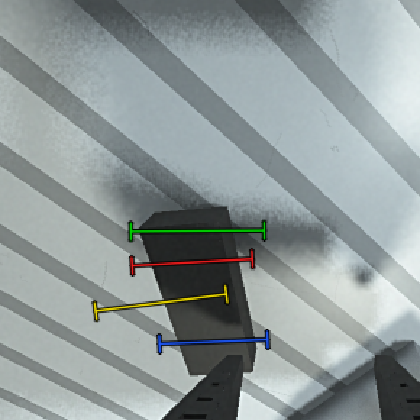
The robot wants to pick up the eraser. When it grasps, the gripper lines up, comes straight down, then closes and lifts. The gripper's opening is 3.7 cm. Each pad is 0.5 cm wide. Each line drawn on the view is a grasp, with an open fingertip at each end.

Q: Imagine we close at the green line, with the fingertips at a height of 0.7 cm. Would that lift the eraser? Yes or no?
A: Yes
